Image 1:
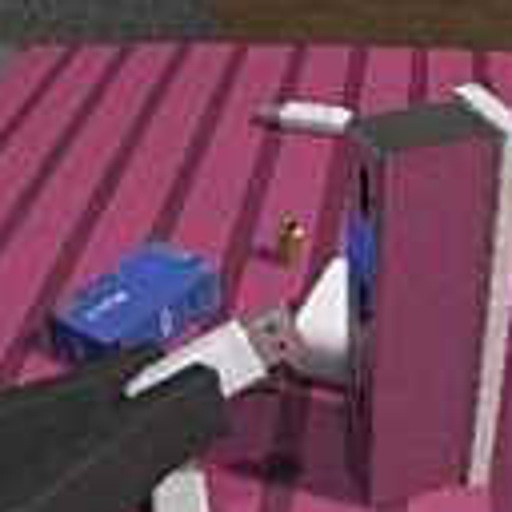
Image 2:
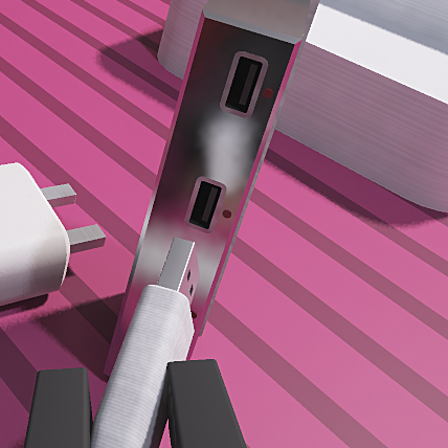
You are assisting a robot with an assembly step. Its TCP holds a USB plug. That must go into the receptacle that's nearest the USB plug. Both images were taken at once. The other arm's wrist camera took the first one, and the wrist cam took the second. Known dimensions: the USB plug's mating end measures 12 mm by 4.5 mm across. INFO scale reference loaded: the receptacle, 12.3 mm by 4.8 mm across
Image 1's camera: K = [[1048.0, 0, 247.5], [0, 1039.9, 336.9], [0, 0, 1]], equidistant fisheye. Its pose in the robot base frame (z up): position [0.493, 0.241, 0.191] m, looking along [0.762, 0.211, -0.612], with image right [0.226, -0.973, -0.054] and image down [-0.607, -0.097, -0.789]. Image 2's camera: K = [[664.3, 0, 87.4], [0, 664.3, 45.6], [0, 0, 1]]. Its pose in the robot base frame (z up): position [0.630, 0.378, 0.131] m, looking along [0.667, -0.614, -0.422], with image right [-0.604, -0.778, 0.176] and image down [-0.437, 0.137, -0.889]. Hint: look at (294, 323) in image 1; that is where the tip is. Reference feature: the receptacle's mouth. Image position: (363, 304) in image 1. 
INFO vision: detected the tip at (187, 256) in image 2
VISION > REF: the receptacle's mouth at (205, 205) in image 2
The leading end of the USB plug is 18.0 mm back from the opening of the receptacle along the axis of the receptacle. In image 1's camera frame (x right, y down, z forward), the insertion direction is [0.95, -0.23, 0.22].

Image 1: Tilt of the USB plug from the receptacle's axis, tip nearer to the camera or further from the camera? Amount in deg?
Nearer, 13°
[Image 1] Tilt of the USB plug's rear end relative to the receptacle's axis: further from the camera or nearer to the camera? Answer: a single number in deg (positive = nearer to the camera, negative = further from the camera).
-13
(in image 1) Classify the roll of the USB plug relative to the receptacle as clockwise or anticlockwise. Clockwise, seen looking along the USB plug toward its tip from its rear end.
Anticlockwise
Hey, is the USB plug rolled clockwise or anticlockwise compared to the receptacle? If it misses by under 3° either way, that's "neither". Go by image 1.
Anticlockwise
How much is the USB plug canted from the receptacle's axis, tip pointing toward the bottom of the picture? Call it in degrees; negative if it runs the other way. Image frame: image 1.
-16
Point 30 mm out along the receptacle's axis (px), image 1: (247, 332)
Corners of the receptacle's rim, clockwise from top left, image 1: (359, 278), (367, 289), (366, 329), (359, 318)
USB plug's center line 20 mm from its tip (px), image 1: (222, 363)
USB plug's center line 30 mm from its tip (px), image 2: (138, 399)
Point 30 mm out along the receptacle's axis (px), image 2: (174, 292)
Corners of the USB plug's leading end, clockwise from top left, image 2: (173, 236), (195, 241), (200, 275), (179, 269)
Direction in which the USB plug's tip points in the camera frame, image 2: [0.39, -0.63, 0.68]
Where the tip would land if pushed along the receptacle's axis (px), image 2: (204, 207)
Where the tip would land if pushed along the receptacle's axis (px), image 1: (363, 306)
